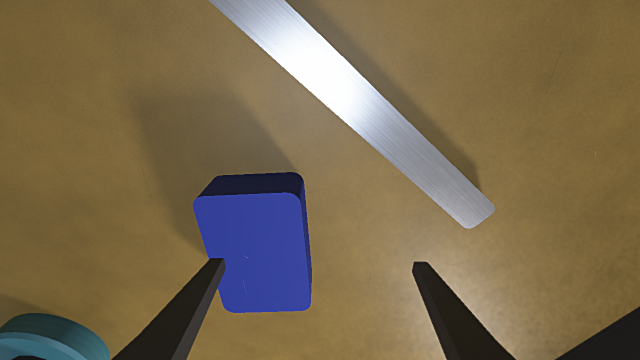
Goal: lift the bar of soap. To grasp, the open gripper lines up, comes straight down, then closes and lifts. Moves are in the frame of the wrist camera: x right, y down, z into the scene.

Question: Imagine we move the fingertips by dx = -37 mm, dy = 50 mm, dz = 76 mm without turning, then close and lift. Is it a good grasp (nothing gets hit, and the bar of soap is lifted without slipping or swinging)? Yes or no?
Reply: No

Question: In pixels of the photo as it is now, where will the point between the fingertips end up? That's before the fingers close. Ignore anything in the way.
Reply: [268, 298]

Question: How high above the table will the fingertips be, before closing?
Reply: 13 mm
